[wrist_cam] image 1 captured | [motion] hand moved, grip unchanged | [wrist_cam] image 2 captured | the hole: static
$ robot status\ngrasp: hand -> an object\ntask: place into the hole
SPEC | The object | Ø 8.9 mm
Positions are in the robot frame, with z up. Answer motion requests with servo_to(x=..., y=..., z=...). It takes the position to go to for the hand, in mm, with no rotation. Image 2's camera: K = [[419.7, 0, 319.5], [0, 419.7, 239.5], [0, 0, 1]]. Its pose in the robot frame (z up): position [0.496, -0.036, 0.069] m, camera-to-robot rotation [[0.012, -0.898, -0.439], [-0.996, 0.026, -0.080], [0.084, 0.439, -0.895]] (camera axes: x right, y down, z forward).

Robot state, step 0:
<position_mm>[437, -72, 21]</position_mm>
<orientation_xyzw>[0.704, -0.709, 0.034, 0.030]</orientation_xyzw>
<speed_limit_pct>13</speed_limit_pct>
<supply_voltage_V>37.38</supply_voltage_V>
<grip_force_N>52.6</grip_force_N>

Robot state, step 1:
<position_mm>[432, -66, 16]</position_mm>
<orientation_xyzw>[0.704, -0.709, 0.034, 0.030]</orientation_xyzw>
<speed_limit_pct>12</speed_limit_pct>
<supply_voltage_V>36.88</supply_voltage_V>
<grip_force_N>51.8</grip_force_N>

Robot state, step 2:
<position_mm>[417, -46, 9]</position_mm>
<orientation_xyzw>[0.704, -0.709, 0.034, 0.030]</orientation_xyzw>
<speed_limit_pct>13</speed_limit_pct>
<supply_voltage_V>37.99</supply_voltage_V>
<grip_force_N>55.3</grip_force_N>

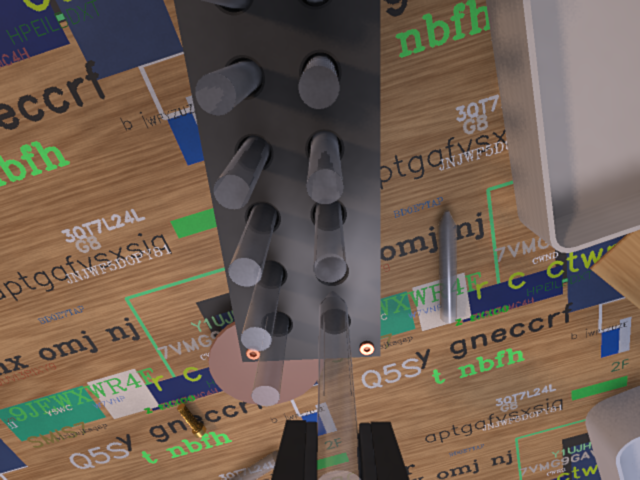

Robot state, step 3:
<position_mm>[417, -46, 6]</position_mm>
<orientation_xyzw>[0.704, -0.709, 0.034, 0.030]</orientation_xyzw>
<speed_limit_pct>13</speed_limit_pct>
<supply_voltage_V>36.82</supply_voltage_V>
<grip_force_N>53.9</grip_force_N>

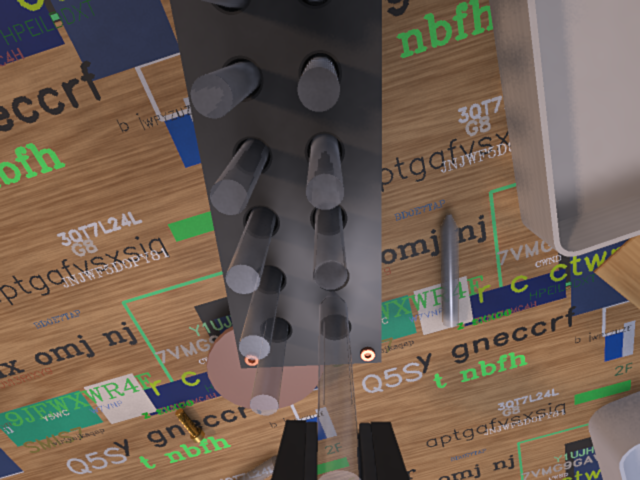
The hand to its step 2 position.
servo_to(x=417, y=-46, z=9)
